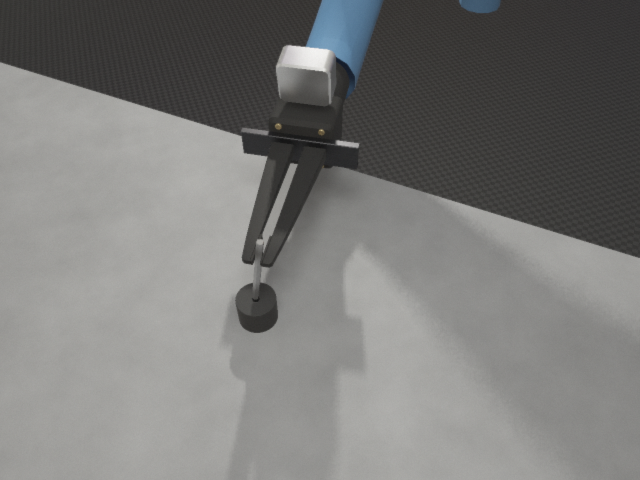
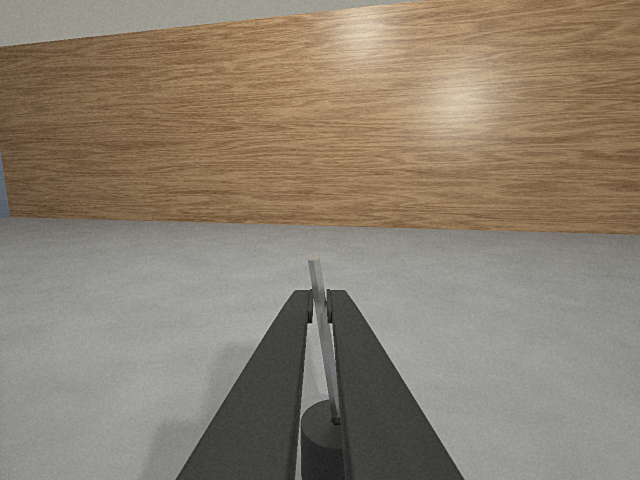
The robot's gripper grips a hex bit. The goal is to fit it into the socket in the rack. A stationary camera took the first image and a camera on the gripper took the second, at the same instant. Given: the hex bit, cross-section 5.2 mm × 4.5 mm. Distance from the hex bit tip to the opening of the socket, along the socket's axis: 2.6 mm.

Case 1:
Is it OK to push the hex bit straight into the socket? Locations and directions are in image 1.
Not yet. Swing the hex bit's back end 7° left and 4° away from the camera, pivoting on its tip. Roll it 20° clockwise, as seen from its back end. Then guide it straight in.
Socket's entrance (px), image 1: (255, 299)
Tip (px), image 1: (255, 297)
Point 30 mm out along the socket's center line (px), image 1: (251, 274)
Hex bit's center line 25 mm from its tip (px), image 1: (257, 277)
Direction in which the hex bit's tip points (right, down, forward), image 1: [-0.13, 0.63, 0.77]
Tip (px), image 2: (337, 414)
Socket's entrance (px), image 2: (337, 420)
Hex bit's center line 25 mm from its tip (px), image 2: (328, 357)
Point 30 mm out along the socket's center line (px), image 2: (337, 351)
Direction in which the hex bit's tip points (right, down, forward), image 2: [0.14, 0.98, 0.15]
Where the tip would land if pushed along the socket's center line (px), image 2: (337, 420)
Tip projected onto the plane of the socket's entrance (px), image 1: (255, 299)
